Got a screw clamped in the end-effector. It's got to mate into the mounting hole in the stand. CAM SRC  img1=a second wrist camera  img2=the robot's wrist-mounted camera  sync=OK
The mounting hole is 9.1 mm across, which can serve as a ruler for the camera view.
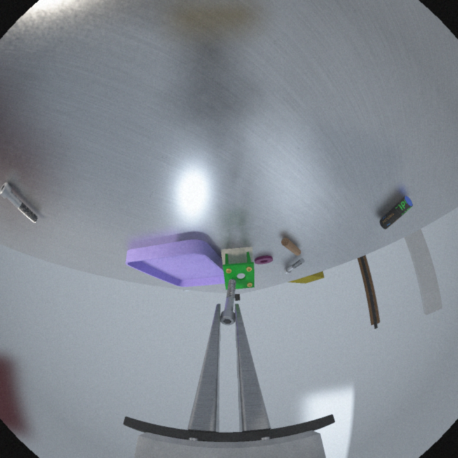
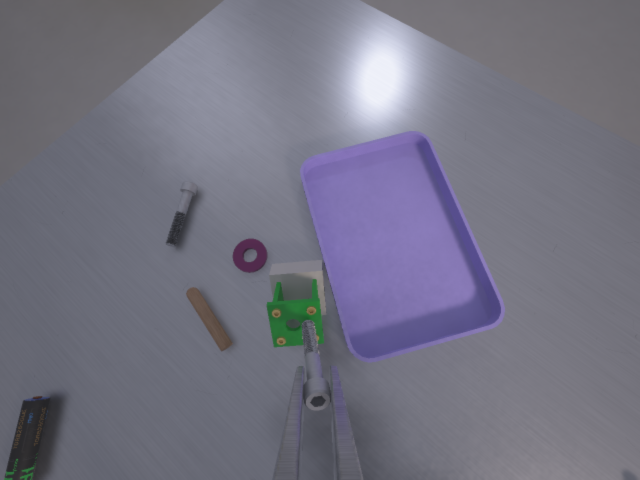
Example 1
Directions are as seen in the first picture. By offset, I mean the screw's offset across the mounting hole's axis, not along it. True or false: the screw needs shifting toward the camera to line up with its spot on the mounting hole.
True
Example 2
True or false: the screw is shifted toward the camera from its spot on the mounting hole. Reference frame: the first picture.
False
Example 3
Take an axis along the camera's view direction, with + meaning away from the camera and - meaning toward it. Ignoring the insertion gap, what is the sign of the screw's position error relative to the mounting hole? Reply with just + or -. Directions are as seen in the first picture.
+
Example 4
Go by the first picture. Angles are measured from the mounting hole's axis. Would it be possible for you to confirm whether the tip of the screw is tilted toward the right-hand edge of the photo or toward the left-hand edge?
It is tilted toward the right-hand edge.
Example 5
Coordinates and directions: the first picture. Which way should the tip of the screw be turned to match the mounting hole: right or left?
Left
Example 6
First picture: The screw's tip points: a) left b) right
b
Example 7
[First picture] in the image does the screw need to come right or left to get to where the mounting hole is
right
